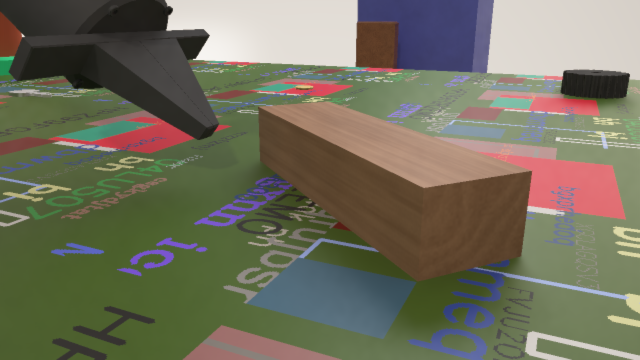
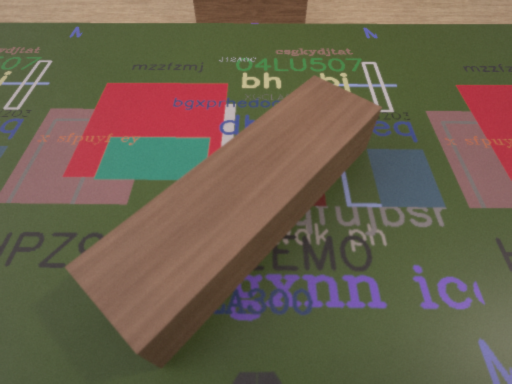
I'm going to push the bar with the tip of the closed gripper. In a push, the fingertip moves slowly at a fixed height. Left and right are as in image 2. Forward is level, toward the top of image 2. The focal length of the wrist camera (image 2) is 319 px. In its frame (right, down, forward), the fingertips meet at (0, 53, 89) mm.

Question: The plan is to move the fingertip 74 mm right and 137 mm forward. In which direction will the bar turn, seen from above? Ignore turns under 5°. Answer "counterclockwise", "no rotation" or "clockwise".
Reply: no rotation

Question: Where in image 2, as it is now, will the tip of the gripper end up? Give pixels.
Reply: (394, 82)

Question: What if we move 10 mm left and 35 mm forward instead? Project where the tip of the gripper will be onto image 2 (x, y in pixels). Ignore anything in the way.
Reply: (227, 264)

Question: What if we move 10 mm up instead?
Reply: (256, 376)
